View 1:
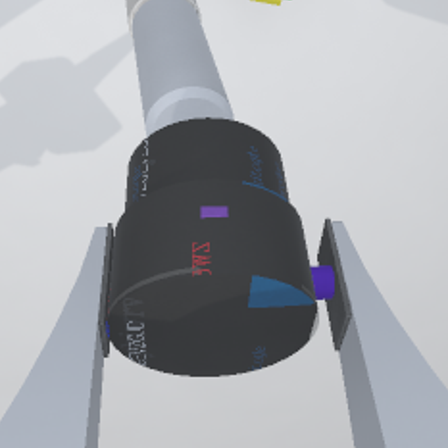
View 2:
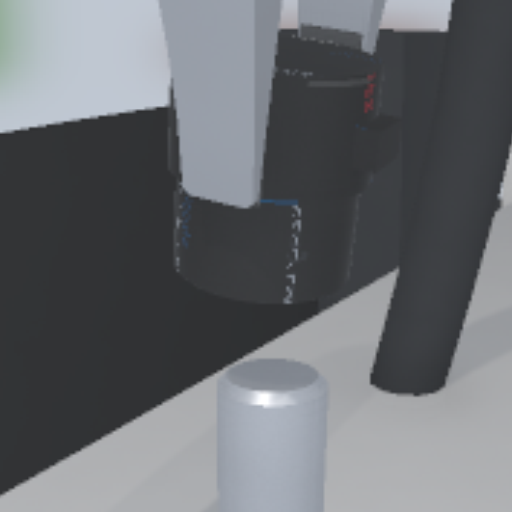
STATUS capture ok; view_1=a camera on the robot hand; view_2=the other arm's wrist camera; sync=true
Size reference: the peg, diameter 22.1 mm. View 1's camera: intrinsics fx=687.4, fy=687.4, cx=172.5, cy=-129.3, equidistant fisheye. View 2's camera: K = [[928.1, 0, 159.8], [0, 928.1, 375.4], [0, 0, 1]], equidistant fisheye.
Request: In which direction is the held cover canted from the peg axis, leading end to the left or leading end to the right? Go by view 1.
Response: right

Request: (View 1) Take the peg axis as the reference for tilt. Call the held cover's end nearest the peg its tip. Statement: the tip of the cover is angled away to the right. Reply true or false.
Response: true

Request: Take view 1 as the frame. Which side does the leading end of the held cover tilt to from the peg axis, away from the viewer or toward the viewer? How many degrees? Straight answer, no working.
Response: toward, 7°

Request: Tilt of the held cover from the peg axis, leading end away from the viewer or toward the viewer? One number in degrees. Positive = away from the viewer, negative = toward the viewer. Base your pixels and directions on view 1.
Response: -7

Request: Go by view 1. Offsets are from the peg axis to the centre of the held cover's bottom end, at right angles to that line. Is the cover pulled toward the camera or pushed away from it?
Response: pulled

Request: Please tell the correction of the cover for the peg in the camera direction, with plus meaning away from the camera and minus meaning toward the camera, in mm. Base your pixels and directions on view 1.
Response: +2.4 mm
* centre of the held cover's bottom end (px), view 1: [205, 173]
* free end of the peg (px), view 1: [190, 128]
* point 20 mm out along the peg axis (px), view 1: [203, 177]
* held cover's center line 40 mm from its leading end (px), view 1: [213, 328]
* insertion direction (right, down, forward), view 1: [-0.11, -0.21, 0.97]
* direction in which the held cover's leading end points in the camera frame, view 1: [0.00, -0.35, 0.94]
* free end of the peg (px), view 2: [272, 374]
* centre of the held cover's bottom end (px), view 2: [261, 265]
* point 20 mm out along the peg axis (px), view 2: [272, 275]
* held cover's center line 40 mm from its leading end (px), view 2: [277, 57]
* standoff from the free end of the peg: 21.7 mm
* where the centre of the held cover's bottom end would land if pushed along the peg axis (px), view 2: [261, 372]
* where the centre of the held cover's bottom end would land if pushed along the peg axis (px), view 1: [191, 120]

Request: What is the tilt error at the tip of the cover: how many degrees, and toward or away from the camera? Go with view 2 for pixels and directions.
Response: 9° away from the camera

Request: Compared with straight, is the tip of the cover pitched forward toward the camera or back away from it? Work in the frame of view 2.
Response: The tip is pitched back away from the camera.
